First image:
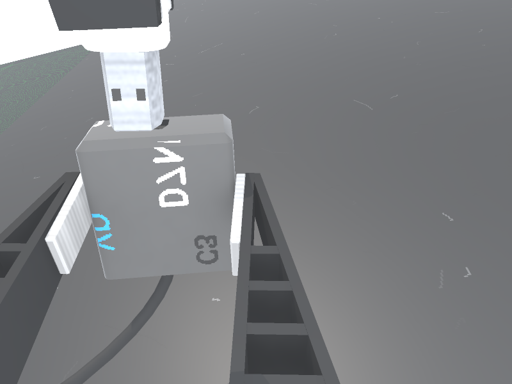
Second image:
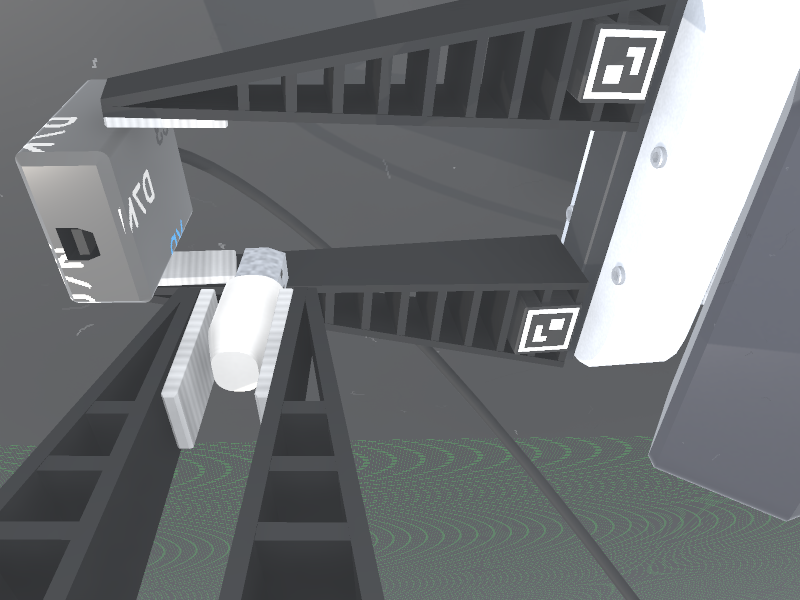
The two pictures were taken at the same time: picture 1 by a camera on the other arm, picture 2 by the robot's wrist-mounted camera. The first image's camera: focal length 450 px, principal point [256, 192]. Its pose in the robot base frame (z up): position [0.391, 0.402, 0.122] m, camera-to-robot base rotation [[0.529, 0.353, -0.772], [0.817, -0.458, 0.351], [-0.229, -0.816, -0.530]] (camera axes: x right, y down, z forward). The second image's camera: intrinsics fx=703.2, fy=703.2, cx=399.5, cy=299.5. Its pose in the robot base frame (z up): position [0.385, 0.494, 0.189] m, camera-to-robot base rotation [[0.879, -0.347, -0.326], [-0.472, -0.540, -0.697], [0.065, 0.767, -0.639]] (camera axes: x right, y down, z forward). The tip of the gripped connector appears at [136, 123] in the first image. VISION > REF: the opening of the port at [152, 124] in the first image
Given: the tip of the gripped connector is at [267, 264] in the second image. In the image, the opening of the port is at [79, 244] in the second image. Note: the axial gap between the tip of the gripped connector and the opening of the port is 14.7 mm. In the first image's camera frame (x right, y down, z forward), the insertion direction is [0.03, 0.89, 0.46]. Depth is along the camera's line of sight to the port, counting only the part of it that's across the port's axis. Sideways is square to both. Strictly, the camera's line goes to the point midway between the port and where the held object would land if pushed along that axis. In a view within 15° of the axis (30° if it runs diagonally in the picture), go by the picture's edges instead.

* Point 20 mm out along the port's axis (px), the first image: [140, 44]
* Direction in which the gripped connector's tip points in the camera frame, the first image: [-0.01, 0.89, 0.46]
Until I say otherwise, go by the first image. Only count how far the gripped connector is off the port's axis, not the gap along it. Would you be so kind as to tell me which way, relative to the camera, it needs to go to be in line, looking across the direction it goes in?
Away from the camera
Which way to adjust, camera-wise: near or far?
Far.
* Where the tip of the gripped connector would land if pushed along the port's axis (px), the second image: [279, 223]
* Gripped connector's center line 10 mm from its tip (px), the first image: [129, 59]
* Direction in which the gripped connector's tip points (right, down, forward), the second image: [0.01, -0.59, 0.81]
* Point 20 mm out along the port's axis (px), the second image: [40, 303]
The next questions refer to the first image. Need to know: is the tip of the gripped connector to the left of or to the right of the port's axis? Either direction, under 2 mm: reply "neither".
Left
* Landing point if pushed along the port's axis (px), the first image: [149, 204]
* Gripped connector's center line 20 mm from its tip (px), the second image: [248, 330]
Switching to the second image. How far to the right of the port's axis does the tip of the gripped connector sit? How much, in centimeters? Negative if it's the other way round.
3.4
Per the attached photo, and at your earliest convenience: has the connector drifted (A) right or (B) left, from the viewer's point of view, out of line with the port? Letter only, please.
A
